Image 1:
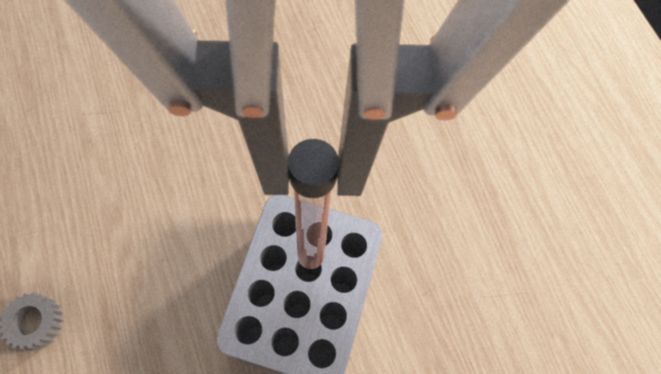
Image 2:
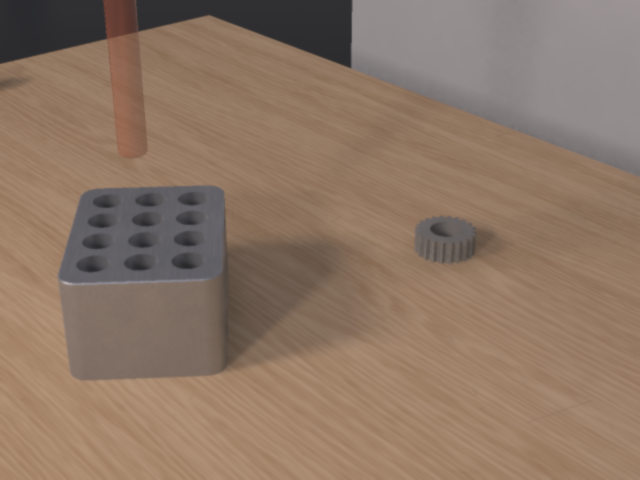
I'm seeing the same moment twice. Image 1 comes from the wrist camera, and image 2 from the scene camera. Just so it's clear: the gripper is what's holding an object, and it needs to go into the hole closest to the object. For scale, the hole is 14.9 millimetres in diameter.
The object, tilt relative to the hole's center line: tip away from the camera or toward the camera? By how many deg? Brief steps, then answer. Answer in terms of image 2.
Tip at [133, 152]
50 mm back along its center line: [123, 42]
If it were straight, that would be at [123, 41]
The difference has a component of 1.0 px toward the camera
At about 0.75 px/mm, that's 1.0 / 0.75 = 1.3 mm
Its rear end leans asin(1.3 / 50) = 1° that way, so its tip points away from the camera
Answer: away, 1°

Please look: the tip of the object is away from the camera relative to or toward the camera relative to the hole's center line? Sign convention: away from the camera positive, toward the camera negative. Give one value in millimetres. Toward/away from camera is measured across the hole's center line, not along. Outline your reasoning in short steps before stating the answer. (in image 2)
Image 2: tip at [133, 152], hole at [144, 239]
Image 1: tip at [310, 256], hole at [308, 268]
Let g be the gap along the axis, d the offset away from image 2's camera, and s the offset to the right in image 2
s ≈ -1.8 mm
In image 2 it looks 38.3 mm out along the axis: 0.88 g + 0.47 d = 38.3
In image 1 it looks 5.9 mm out along the axis: 0.21 g - 0.96 d + 0.19 s = 5.9
Solving: g = 42.1 mm, d = 2.7 mm
Answer: 2.7
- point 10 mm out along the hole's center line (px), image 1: [308, 264]
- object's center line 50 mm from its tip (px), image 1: [311, 223]
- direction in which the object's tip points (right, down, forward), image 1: [-0.04, 0.38, 0.93]
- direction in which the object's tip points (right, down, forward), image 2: [-0.01, 0.87, 0.50]
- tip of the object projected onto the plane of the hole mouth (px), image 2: [140, 237]
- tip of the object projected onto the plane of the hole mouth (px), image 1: [310, 274]
